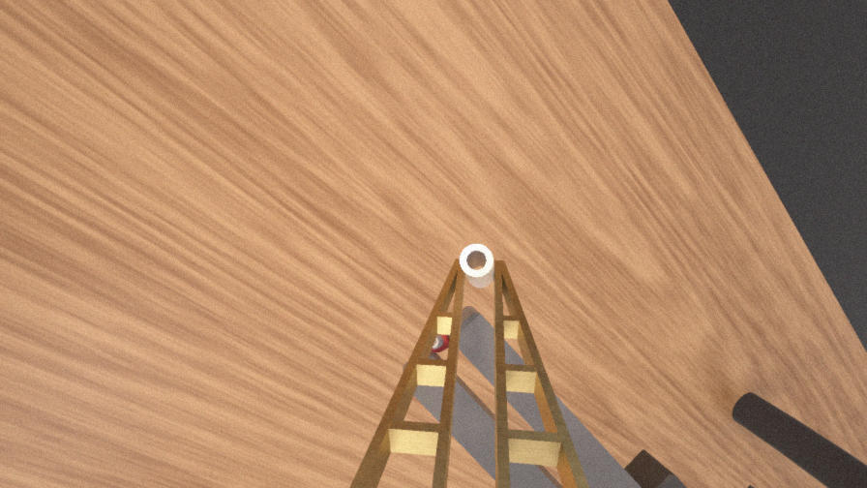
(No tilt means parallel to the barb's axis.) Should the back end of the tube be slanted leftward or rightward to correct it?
It should be slanted rightward.

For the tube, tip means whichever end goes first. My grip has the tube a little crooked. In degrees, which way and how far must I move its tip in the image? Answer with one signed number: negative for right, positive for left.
3°

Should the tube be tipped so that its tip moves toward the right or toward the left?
Its tip should move toward the left.

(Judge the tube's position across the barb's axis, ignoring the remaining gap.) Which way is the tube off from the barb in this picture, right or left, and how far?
Right, 14.4 mm

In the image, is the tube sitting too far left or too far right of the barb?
Right

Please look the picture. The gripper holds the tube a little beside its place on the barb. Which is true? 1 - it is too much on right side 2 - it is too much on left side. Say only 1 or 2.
1

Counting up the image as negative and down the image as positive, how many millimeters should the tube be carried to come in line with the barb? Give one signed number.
+19.1 mm
